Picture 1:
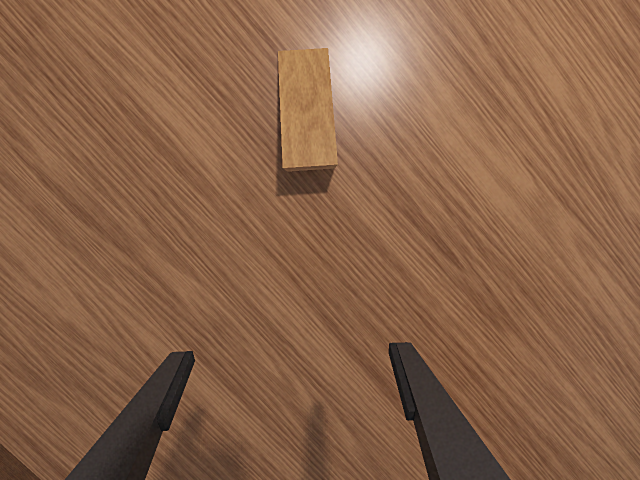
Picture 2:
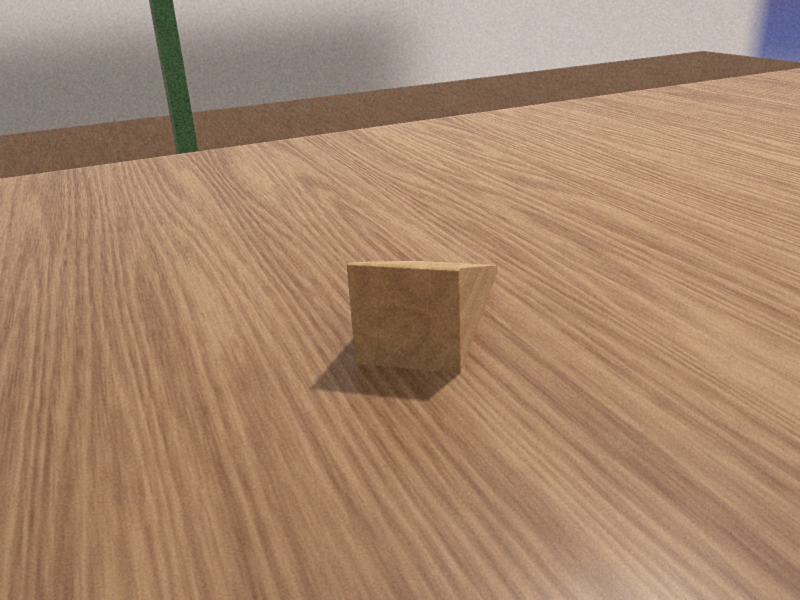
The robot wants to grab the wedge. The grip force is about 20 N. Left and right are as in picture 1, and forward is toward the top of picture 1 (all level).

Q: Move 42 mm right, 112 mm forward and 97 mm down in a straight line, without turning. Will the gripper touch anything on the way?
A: No
